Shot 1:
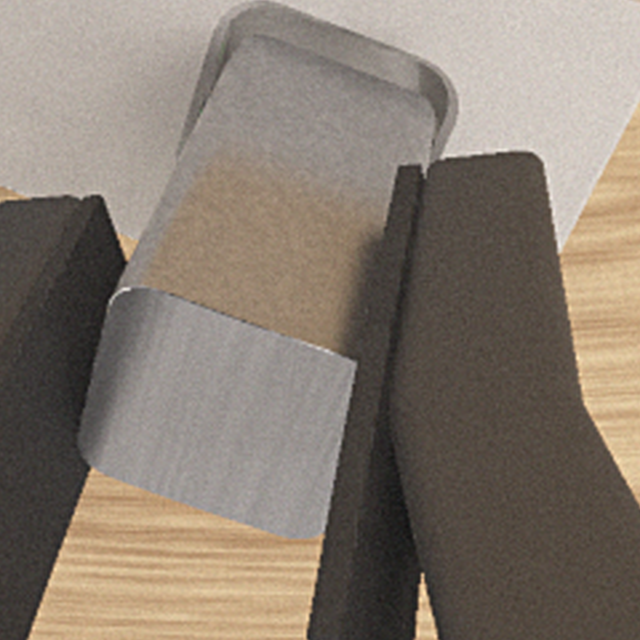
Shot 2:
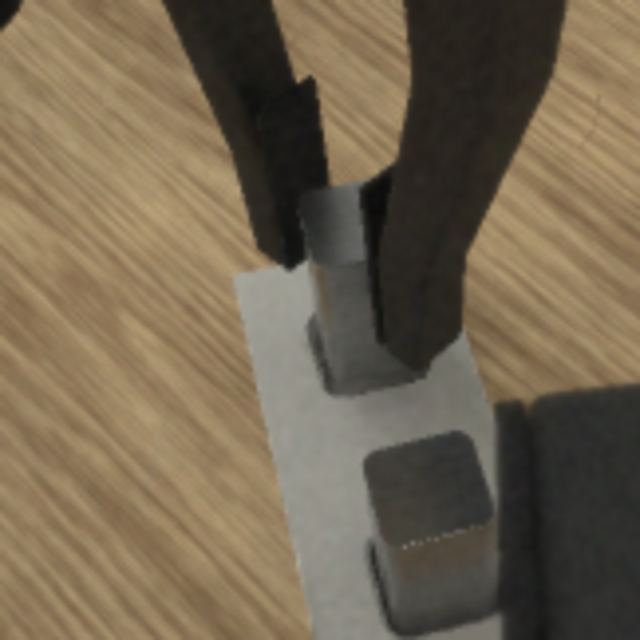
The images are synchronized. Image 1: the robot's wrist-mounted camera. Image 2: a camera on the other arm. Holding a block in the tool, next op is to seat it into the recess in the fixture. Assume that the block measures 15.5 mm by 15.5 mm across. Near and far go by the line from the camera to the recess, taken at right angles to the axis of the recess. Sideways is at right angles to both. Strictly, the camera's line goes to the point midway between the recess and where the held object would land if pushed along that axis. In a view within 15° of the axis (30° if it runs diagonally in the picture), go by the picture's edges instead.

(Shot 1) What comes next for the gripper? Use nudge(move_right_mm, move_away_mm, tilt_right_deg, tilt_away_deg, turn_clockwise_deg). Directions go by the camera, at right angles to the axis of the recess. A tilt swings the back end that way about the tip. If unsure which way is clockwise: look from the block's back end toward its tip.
nudge(-0.2, -0.2, 0, 0, 0)
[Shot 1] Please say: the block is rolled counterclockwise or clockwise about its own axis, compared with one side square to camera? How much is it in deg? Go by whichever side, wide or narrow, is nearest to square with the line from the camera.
Clockwise, 2°
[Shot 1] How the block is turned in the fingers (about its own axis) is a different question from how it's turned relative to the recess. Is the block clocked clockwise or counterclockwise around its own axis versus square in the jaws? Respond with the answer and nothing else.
Clockwise
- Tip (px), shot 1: (311, 150)
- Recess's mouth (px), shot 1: (312, 137)
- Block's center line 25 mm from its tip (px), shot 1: (238, 376)
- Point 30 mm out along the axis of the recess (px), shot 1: (225, 413)
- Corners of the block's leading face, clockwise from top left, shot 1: (241, 24), (445, 102), (376, 263), (187, 193)
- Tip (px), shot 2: (370, 337)
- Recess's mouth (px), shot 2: (370, 344)
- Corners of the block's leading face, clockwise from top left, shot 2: (314, 311), (405, 291), (428, 363), (333, 386)
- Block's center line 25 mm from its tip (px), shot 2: (358, 238)
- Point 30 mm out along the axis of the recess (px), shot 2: (354, 223)
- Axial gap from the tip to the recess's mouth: 1.4 mm
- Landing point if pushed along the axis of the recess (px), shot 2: (371, 342)
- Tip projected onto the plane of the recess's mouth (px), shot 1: (314, 140)
